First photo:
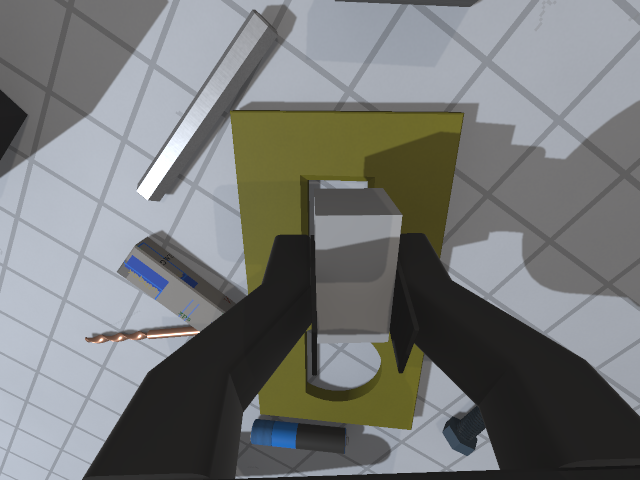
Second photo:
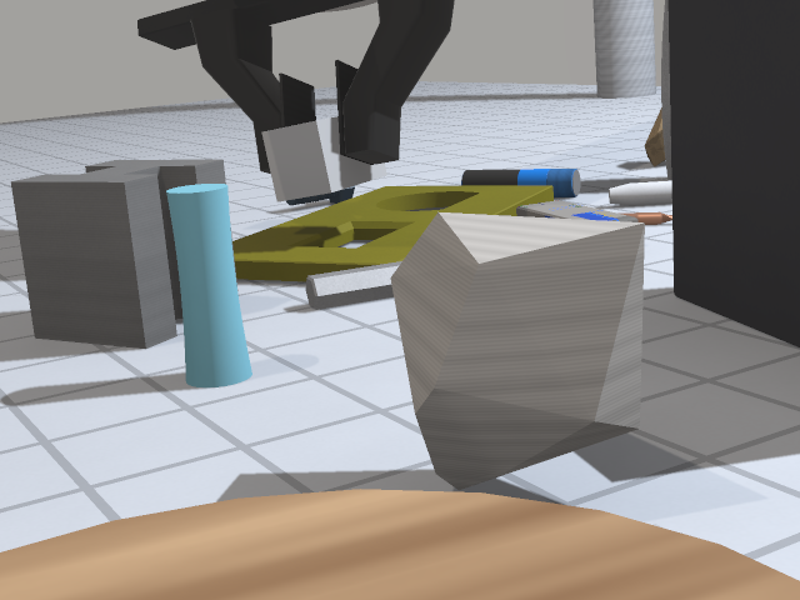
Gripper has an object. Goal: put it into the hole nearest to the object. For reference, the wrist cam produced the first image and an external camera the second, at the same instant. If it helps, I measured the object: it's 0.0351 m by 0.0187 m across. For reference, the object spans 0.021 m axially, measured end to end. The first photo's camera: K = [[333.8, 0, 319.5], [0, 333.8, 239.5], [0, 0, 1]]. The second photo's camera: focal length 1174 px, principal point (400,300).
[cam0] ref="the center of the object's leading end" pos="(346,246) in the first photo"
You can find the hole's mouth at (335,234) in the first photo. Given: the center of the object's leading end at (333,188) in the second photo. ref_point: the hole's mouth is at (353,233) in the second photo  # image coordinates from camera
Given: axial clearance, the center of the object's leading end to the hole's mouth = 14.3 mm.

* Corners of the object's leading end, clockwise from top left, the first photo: (313,188), (382,188), (373,296), (314,297)
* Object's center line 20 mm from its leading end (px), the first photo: (354,283)
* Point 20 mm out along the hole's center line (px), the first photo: (330,262)
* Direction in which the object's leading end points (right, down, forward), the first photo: [-0.03, -0.42, 0.91]
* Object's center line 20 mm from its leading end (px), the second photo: (319,122)
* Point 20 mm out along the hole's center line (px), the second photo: (347,168)
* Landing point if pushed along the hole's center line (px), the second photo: (337,235)
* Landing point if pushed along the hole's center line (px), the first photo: (348,228)
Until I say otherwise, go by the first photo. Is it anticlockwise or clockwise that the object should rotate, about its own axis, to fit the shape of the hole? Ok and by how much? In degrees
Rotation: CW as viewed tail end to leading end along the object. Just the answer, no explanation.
0 degrees
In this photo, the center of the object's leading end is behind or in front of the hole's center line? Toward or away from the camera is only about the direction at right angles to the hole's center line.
In front
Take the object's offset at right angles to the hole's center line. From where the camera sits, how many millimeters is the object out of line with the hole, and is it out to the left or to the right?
3.8 mm, to the right
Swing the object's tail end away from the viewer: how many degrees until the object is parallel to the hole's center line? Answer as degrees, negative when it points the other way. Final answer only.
0
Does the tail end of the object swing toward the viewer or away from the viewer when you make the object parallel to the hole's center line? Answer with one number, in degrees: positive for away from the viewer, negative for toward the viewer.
0
